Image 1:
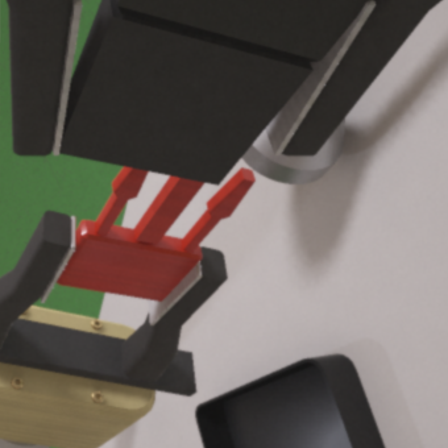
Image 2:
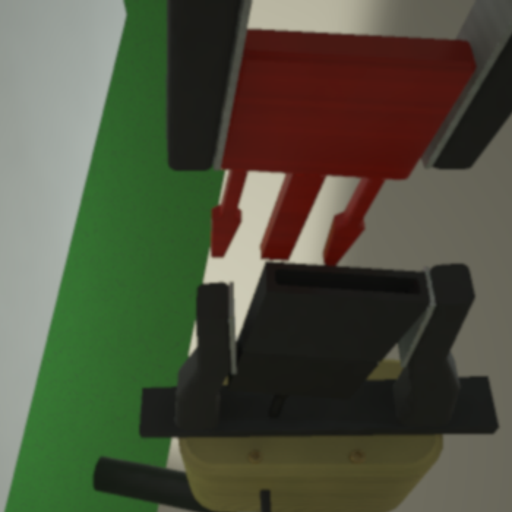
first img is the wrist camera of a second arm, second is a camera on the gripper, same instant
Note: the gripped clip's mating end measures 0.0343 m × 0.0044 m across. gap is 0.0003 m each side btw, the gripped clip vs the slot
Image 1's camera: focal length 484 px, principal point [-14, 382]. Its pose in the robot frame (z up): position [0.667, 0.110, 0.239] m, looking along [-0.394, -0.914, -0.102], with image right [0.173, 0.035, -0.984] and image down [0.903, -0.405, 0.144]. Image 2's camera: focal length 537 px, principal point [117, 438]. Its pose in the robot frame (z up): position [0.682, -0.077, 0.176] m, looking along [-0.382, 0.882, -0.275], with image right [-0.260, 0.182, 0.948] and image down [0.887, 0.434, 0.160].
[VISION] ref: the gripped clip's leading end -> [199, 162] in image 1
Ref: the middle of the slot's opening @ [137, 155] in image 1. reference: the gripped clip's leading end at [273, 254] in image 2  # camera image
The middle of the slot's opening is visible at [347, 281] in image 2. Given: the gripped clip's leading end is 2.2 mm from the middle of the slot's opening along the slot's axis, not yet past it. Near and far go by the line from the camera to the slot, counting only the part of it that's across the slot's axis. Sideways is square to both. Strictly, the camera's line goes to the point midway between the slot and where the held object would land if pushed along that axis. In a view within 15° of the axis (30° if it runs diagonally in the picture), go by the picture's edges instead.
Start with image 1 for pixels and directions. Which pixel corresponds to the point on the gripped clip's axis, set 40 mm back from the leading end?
[121, 269]
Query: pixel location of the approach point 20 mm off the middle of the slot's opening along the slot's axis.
[99, 219]
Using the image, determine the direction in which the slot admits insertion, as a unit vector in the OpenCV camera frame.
[0.22, -0.43, -0.88]
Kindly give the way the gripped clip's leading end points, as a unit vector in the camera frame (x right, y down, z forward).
[0.23, -0.44, -0.87]
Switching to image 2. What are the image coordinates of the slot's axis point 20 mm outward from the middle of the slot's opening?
[384, 218]
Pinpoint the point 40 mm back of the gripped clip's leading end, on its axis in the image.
[337, 96]
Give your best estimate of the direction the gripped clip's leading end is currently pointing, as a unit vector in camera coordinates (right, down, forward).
[-0.01, 0.38, 0.93]
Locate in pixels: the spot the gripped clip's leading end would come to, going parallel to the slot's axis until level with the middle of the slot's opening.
[271, 260]
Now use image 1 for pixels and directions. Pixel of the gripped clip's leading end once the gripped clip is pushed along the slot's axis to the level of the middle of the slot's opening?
[204, 155]
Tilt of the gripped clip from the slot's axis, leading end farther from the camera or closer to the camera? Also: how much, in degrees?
Farther, 1°
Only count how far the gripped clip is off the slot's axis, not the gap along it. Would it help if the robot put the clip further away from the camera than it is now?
No
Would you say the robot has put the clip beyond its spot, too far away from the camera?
Yes
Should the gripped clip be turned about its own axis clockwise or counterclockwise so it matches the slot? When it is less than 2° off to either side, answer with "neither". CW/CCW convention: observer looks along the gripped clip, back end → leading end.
neither
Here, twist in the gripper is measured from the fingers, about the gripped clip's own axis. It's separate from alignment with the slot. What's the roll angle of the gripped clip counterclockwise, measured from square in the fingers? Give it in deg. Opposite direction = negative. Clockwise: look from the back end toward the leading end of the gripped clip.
-4
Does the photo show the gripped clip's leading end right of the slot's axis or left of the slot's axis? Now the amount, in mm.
Right, 13.0 mm
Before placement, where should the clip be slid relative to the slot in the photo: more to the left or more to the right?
It should be slid more to the left.
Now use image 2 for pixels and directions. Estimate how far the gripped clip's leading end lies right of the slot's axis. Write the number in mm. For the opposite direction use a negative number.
-18.7
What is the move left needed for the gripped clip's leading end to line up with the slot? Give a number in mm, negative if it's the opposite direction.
-18.7
